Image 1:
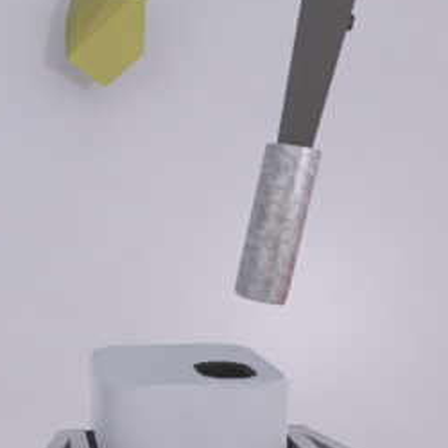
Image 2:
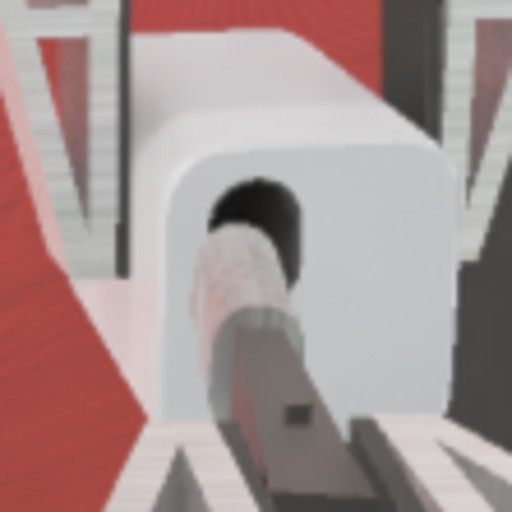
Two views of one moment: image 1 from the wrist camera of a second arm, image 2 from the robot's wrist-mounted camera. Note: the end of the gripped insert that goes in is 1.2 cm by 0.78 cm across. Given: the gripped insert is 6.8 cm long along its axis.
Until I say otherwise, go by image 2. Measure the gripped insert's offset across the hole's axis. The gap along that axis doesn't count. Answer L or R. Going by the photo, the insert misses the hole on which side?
L
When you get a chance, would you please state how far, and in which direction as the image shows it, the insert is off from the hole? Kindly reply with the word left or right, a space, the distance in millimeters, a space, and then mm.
left 5.3 mm
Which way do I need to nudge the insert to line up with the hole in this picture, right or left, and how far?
Right, 5.3 mm
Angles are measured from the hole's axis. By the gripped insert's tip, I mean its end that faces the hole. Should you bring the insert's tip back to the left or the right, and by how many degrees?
The left, 10°
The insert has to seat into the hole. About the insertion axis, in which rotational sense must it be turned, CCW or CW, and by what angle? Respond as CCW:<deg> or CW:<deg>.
CCW:4
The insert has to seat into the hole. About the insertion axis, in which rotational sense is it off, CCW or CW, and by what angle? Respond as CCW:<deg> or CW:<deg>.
CW:4
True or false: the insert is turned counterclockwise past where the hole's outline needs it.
False
